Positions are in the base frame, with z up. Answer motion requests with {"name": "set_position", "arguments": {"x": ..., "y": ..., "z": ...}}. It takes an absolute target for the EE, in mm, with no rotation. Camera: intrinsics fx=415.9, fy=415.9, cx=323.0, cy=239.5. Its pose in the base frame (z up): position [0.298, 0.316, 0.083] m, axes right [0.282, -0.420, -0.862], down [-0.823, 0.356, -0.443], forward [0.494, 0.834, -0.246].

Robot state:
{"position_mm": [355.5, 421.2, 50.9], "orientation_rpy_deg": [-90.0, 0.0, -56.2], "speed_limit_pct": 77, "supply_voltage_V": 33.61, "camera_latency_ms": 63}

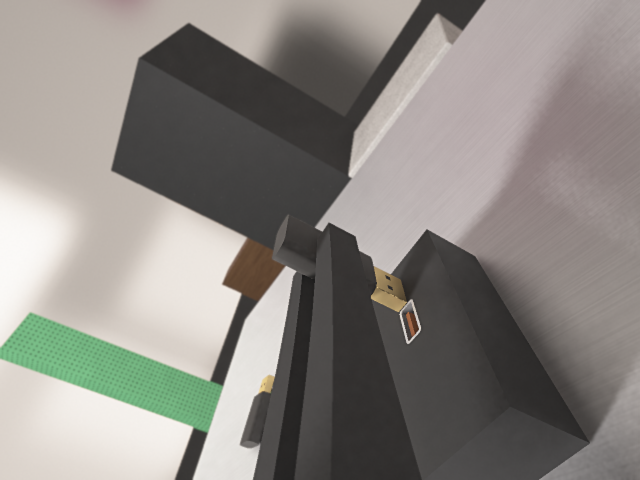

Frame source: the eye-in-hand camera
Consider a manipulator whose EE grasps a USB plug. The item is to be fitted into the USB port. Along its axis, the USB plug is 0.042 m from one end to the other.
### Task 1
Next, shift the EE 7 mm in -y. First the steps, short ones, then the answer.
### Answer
Now at [355.5, 421.2, 50.9]
Move by [0.0, -7.0, 0.0]
x: 355.5 + 0.0 = 355.5
y: 421.2 - 7.0 = 414.2
z: 50.9 + 0.0 = 50.9
Answer: {"name": "set_position", "arguments": {"x": 355.5, "y": 414.2, "z": 50.9}}
